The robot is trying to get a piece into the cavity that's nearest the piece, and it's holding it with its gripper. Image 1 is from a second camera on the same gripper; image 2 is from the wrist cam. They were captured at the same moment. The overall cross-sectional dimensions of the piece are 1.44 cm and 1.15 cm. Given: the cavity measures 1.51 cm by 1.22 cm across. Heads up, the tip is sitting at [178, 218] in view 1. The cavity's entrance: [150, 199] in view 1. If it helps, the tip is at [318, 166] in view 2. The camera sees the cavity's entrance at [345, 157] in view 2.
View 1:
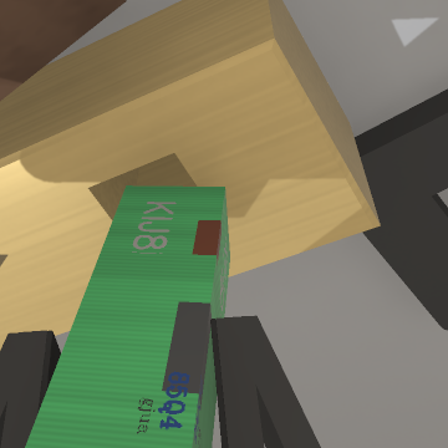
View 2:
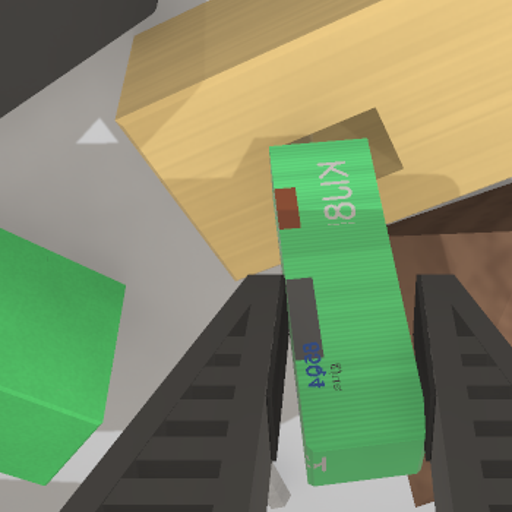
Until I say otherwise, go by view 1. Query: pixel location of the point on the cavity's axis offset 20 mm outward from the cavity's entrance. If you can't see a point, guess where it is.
[138, 309]
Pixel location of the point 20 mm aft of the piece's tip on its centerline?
[157, 313]
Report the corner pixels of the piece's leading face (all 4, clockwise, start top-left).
[132, 187], [220, 188], [225, 249], [139, 247]
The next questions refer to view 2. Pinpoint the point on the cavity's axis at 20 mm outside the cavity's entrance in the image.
[354, 240]
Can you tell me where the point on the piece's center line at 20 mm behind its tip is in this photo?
[335, 271]
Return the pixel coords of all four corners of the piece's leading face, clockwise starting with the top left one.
[273, 146], [361, 138], [358, 186], [277, 193]
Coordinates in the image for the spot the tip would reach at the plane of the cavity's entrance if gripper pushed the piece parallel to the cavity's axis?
[317, 153]
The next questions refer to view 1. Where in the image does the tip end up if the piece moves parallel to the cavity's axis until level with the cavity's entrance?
[179, 202]
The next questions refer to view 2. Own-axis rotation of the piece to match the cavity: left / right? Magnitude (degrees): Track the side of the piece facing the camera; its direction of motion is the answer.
23.5 degrees left
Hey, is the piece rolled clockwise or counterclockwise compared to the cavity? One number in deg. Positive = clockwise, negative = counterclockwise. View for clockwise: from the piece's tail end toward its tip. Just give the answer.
23.5
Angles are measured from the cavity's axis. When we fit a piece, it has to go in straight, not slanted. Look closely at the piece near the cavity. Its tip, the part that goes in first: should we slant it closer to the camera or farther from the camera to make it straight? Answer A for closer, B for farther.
B
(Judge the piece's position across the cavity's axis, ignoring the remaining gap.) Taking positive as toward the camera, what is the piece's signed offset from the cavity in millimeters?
+1.1 mm
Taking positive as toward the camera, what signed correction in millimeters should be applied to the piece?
-1.1 mm
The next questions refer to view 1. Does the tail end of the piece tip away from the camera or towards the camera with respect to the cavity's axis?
Towards
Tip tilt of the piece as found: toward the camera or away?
As found, the tip is tilted 9.7° away from the camera.
